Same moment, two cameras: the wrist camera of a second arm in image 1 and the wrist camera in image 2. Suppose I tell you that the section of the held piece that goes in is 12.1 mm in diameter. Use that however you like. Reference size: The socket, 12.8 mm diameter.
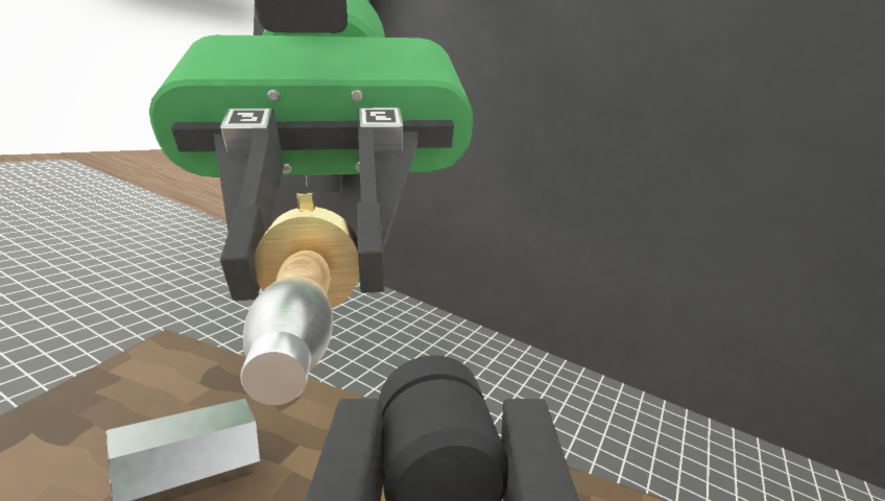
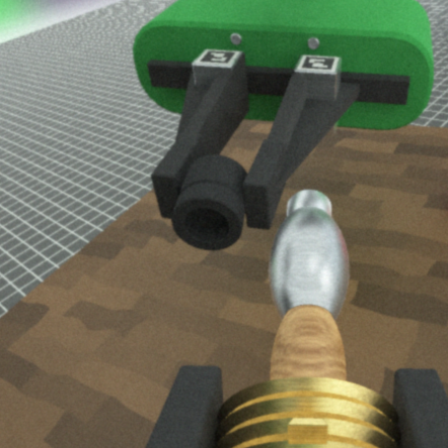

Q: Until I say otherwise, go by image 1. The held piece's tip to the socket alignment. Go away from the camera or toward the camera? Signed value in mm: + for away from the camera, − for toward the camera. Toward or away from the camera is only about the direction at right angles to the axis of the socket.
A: +5
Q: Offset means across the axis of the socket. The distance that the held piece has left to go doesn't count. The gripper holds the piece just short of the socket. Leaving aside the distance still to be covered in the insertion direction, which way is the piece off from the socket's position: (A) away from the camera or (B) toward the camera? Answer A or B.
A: B
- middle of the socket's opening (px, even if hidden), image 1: (429, 399)
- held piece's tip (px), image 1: (273, 378)
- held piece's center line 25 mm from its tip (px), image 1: (291, 320)
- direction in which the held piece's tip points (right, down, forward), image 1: [0.16, 0.31, -0.94]
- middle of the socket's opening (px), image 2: (206, 226)
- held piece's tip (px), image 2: (309, 206)
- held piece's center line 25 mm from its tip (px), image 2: (308, 272)
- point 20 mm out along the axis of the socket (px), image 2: (193, 276)
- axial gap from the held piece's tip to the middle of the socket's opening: 0 mm
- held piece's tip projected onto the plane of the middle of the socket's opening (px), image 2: (309, 206)
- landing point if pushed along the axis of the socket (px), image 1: (273, 379)
